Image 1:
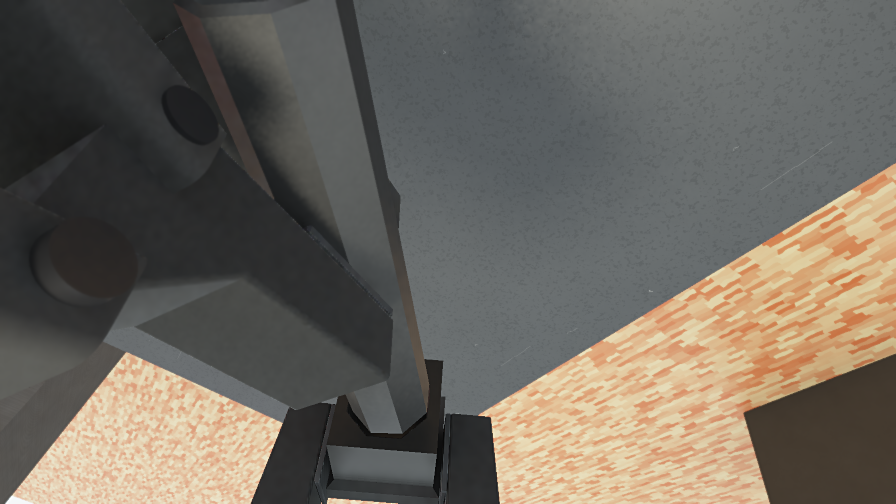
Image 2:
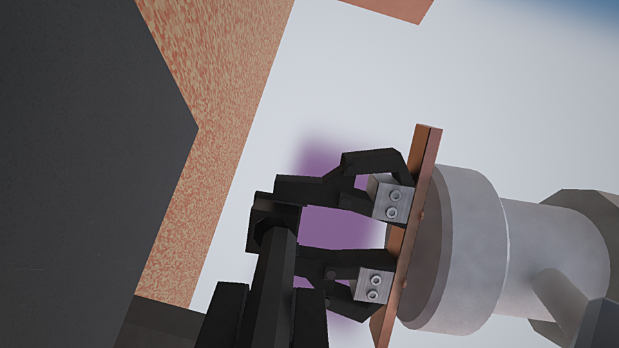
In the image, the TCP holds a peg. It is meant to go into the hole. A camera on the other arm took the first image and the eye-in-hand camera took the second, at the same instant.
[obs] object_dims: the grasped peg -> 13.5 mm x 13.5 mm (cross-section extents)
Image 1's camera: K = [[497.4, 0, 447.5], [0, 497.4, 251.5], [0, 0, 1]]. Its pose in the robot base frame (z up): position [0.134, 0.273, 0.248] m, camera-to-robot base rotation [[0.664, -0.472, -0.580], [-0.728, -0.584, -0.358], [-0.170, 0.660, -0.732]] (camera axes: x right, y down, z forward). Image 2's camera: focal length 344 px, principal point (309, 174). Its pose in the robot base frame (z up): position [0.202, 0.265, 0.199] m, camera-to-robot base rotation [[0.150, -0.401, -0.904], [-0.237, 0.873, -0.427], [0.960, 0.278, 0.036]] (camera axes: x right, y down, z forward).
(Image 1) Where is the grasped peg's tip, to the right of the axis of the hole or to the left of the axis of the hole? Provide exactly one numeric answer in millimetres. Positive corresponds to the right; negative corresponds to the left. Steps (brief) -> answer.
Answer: Tip at (392, 399), hole at (389, 399)
Gap along the axis ≈ 7.5 mm
Pushed straight in, it lands at (392, 419)
Its miss has a component of 3.0 px to the right
Scale that way ≈ 5.08 px/mm
Offset = 3.0 / 5.08 = 0.6 mm
Answer: 0.6
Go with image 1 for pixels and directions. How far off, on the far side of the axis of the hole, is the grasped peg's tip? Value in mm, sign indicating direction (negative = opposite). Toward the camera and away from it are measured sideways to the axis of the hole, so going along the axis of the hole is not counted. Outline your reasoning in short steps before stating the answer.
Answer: Image 1: tip at (392, 399), hole at (389, 399)
Image 2: tip at (279, 240), hole at (271, 234)
Let g be the gap along the axis, d the offset away from image 1's camera, and s the offset to the right in image 1
s ≈ 0.6 mm
In image 1 it looks 0.0 mm out along the axis: 0.5 g + 0.87 d = 0.0
In image 2 it looks 4.0 mm across the axis (right is positive): -0.96 d - 0.29 s = 4.0
Solving: g = 7.6 mm, d = -4.3 mm
Answer: -4.3
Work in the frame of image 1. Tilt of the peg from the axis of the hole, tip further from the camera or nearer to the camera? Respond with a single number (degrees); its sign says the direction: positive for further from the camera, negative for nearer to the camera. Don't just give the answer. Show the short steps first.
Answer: If it were straight, the peg would be seen about 30° from end-on
It's seen about 30° from end-on
Its rear end leans 30 - 30 = 0°
Answer: 0
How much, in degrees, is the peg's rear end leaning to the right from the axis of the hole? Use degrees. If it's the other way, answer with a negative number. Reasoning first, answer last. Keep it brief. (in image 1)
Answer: Tip at (392, 399)
50 mm back along its center line: (324, 182)
If it were straight, that would be at (388, 175)
The difference has a component of 64.4 px to the left
At about 8.82 px/mm, that's 64.4 / 8.82 = 7.3 mm
Its rear end leans asin(7.3 / 50) = 8° that way, so its tip points to the right
Answer: -8
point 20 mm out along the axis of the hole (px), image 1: (387, 339)
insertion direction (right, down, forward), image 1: [-0.07, 0.72, 0.69]
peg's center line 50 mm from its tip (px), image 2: (264, 339)
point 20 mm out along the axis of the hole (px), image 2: (264, 255)
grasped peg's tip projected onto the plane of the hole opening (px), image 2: (281, 233)
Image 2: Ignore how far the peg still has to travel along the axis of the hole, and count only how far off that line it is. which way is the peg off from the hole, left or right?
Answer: right
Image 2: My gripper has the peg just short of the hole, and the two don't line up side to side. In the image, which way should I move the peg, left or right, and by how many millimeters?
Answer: Left, 4.1 mm
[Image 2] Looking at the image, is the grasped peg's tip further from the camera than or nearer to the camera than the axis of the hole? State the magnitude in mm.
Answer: nearer, 1.7 mm
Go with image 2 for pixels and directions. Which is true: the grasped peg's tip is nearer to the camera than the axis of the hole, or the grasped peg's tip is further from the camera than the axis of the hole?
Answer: nearer
